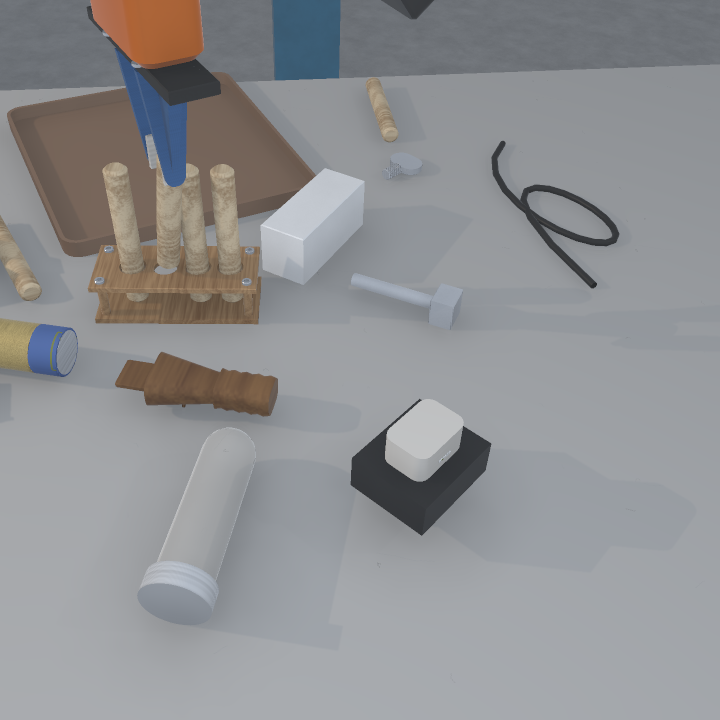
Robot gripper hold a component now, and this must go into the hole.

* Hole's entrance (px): x=165, y=266
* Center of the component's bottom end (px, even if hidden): x=168, y=261
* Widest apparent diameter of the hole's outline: 24 px
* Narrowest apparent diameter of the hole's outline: 14 px
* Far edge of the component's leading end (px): x=167, y=254
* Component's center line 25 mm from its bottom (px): x=168, y=234
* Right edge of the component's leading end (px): x=176, y=260
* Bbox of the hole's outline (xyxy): [153, 259, 177, 273]
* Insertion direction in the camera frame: [-0.04, 0.72, 0.69]
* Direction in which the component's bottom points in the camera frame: [-0.21, 0.49, 0.85]
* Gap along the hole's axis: 5.2 mm
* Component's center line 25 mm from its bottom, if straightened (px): x=162, y=224
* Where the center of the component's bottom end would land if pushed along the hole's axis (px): x=169, y=268
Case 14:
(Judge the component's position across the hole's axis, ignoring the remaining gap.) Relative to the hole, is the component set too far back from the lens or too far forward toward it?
Too far forward toward the lens, 2.8 mm.
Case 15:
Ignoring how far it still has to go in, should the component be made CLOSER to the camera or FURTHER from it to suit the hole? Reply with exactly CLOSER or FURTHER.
FURTHER
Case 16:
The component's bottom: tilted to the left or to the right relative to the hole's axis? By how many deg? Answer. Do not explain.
Left, 5.2°
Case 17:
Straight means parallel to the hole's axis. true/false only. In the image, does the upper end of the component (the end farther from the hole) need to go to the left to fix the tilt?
true
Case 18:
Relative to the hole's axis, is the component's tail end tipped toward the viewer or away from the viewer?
Toward
